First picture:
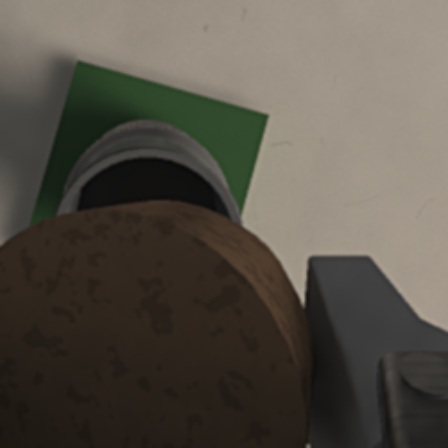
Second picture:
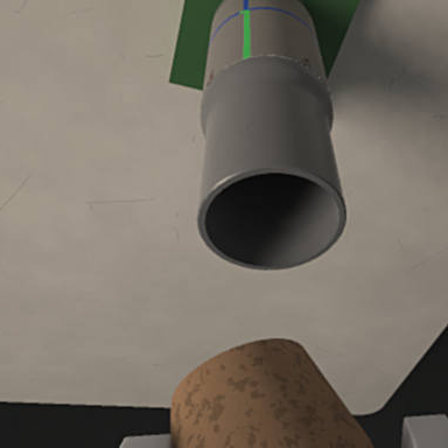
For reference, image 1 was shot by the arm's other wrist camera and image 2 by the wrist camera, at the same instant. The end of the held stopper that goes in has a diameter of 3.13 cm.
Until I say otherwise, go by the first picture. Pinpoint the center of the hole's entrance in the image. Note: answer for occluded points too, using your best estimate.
(147, 245)
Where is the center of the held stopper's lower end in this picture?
(201, 310)
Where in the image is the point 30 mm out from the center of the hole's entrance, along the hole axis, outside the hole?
(148, 285)
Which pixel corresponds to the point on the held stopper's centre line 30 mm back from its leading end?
(127, 387)
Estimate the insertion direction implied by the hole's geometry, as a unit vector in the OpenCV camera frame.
[0.00, 0.06, 1.00]
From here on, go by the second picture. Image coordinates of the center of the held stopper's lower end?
(242, 381)
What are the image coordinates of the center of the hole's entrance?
(272, 223)
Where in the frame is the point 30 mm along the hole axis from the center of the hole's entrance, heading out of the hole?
(278, 338)
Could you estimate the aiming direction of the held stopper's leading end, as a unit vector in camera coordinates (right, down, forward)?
[-0.38, -0.62, 0.68]
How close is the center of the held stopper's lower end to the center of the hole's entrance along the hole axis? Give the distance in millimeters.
39 mm
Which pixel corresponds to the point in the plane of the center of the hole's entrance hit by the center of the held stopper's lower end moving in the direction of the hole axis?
(243, 221)
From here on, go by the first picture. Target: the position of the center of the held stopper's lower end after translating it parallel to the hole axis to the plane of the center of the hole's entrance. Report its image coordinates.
(185, 251)
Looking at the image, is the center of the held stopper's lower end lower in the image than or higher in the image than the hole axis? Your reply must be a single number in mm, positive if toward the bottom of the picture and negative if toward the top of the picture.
1
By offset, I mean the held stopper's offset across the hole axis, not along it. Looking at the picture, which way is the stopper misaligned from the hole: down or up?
Down
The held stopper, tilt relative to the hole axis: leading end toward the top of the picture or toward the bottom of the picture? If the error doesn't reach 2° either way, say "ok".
ok
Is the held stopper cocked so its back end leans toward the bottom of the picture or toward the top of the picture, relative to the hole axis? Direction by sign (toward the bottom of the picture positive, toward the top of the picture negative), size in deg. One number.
-1
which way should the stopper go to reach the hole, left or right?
left
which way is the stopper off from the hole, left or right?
right
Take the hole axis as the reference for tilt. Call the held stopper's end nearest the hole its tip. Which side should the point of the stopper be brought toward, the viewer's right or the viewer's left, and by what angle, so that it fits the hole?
The viewer's left, 17°
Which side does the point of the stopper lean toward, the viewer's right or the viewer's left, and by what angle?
The viewer's right, 17°
